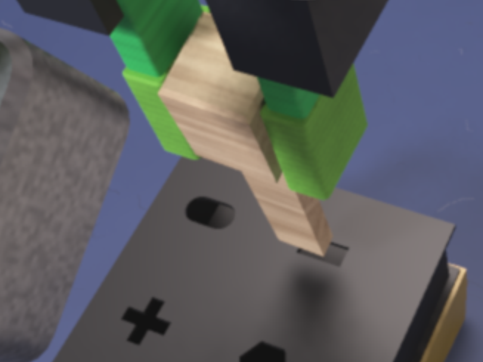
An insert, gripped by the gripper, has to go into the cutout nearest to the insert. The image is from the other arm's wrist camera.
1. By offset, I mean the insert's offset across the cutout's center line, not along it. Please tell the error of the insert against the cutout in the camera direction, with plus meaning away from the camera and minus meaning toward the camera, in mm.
-2 mm

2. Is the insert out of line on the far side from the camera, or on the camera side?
On the camera side, 2 mm.

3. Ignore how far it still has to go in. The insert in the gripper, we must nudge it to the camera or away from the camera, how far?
Away from the camera, 2 mm.

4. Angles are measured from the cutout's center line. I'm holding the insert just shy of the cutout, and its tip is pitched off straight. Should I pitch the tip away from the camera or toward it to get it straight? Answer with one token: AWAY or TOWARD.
TOWARD

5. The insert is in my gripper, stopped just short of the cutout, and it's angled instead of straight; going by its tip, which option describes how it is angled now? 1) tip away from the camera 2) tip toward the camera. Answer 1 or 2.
1

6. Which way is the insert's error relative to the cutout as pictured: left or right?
Left

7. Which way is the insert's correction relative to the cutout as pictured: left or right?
Right

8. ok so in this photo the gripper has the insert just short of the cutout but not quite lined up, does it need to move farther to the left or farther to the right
farther to the right
